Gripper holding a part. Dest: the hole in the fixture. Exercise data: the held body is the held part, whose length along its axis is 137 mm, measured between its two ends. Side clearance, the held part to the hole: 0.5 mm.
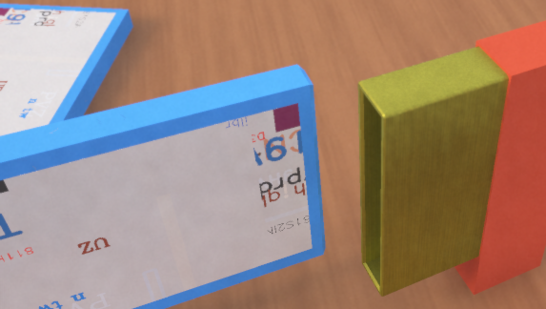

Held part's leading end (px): [316, 167]
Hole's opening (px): [370, 201]
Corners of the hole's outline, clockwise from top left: [360, 91], [380, 117], [378, 289], [363, 263]
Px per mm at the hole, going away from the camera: 1.0
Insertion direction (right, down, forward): [0.89, -0.30, 0.35]
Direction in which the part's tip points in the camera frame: [0.90, -0.27, 0.33]
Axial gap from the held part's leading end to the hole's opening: 7.2 mm
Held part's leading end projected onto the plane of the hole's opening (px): [337, 159]
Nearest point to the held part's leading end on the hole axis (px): [347, 209]
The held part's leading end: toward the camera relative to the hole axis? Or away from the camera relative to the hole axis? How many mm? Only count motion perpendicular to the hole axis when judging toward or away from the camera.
Away, 19.1 mm
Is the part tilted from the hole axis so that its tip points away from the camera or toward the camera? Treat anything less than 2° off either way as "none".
none
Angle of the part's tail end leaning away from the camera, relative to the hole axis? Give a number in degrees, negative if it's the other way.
1
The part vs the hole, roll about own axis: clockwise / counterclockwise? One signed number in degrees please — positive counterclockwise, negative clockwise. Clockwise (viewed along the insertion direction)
2
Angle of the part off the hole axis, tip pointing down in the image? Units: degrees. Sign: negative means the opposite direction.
2
